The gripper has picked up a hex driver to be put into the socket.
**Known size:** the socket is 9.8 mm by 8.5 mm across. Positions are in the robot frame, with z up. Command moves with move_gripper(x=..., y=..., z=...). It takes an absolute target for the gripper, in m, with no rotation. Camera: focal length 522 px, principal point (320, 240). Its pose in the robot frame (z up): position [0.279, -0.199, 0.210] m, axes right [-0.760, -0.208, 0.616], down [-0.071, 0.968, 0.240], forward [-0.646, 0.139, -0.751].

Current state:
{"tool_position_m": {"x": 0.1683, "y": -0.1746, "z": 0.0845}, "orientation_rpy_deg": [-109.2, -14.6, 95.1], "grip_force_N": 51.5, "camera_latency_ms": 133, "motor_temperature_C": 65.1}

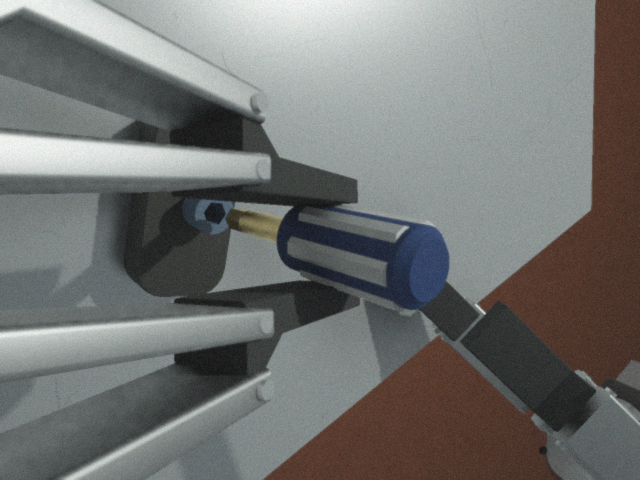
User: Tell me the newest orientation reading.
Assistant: [-109.2, -14.6, 95.1]
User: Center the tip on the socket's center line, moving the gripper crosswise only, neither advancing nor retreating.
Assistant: move_gripper(x=0.1713, y=-0.1740, z=0.0845)
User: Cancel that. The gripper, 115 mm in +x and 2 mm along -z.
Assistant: move_gripper(x=0.2833, y=-0.1746, z=0.0825)
